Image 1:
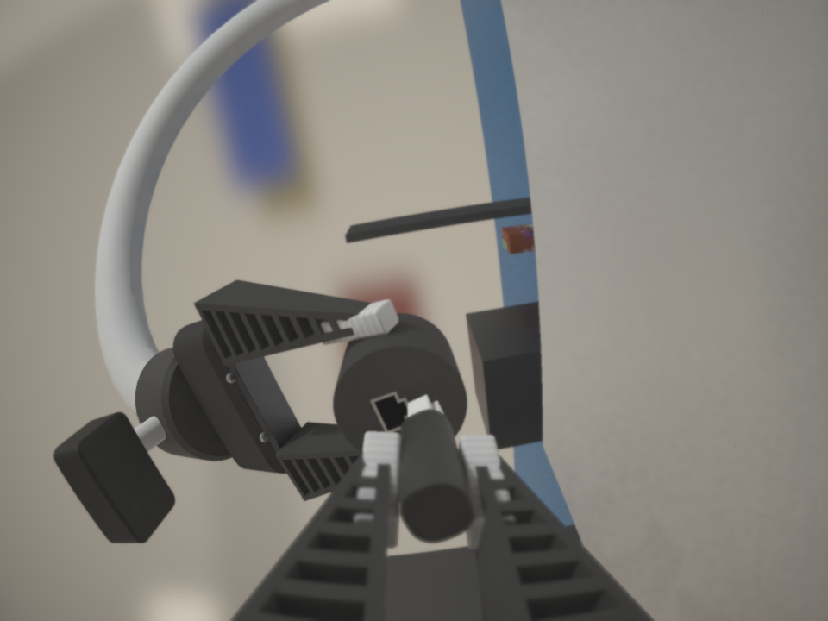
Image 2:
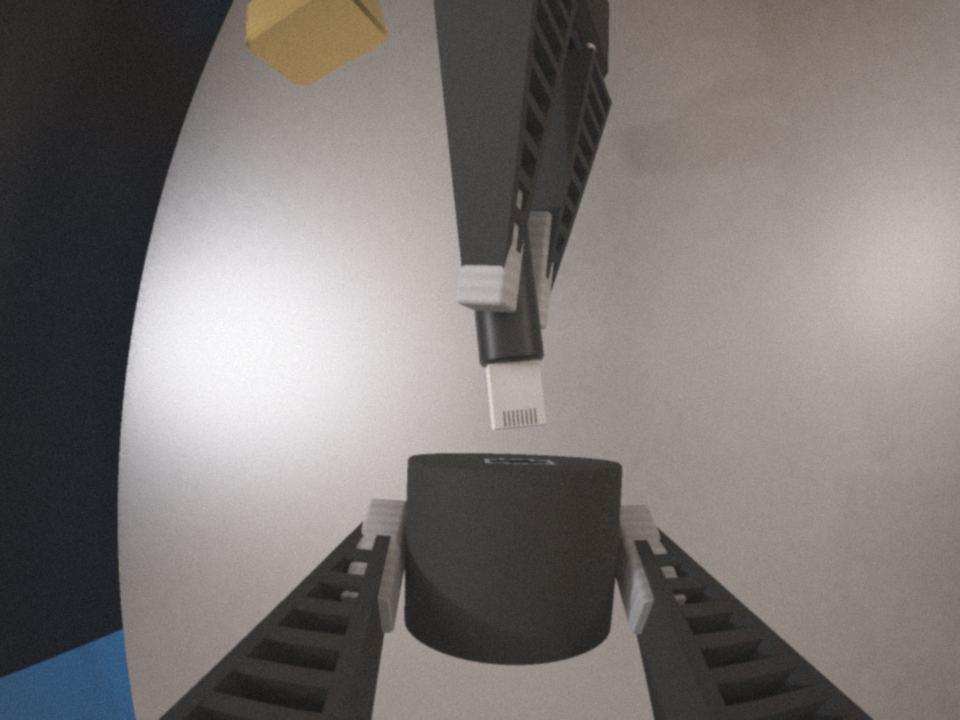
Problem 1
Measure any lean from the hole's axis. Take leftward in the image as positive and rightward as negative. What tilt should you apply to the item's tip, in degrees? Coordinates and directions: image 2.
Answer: 8°
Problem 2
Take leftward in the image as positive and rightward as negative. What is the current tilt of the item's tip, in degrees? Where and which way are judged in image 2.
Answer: -8°
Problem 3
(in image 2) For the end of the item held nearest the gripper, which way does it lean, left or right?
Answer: left
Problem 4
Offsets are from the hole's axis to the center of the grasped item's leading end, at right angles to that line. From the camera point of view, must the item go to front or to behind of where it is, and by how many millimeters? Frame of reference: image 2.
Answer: To front, 11.4 mm
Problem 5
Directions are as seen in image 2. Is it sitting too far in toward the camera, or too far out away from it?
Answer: Too far out away from it
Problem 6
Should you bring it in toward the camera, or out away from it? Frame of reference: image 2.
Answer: In toward the camera
